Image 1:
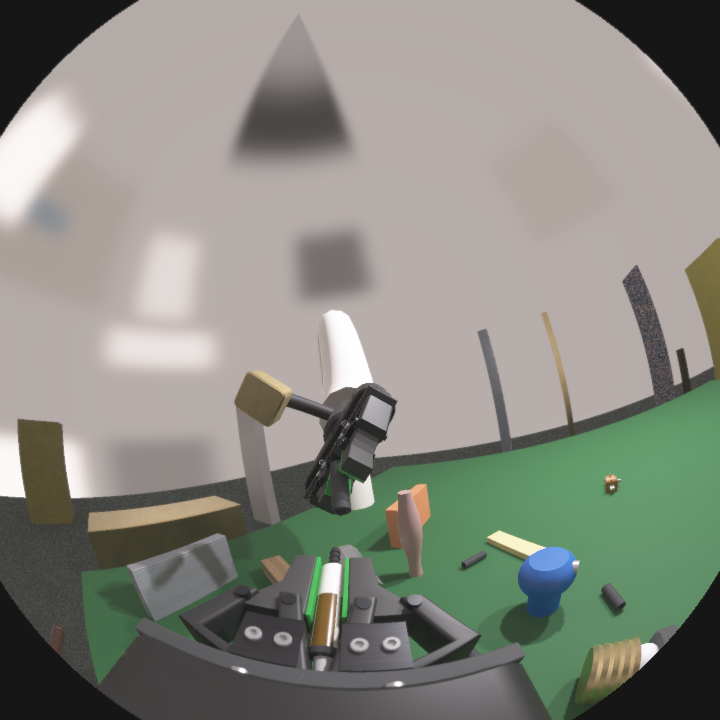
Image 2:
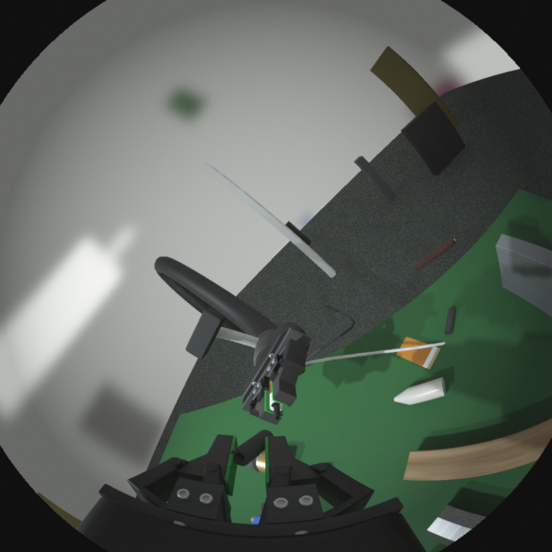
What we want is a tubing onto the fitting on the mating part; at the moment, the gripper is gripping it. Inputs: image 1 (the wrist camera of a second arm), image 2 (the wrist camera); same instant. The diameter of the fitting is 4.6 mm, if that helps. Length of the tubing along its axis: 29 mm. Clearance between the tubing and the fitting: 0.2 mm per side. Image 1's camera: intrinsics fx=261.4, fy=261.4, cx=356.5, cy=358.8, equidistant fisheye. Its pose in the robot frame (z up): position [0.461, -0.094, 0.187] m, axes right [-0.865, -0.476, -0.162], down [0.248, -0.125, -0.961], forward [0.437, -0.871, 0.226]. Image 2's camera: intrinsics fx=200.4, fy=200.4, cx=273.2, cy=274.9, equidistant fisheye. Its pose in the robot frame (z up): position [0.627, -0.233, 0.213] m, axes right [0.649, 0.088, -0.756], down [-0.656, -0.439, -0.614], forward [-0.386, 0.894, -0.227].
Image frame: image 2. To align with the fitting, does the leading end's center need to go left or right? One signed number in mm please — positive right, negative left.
7
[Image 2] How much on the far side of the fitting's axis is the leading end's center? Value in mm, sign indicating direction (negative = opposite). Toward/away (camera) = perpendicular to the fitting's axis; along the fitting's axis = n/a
-2
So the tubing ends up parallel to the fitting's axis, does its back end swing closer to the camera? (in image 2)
no
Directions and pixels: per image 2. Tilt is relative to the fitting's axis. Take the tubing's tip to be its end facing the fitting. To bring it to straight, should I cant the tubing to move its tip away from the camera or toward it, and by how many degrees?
Tip toward the camera, 22°
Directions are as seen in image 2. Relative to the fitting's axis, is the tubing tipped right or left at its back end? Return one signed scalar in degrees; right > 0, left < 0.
-22
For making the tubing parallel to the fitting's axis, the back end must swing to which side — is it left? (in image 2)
no
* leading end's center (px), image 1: (341, 511)
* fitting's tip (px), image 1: (335, 549)
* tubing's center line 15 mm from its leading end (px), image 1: (339, 486)
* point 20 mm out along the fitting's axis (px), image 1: (338, 524)
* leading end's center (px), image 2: (266, 436)
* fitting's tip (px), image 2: (277, 417)
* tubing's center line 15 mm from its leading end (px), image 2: (254, 446)
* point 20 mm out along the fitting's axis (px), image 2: (279, 437)
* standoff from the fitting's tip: 21 mm
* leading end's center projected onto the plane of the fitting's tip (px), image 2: (266, 415)
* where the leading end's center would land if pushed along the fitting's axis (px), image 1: (339, 537)
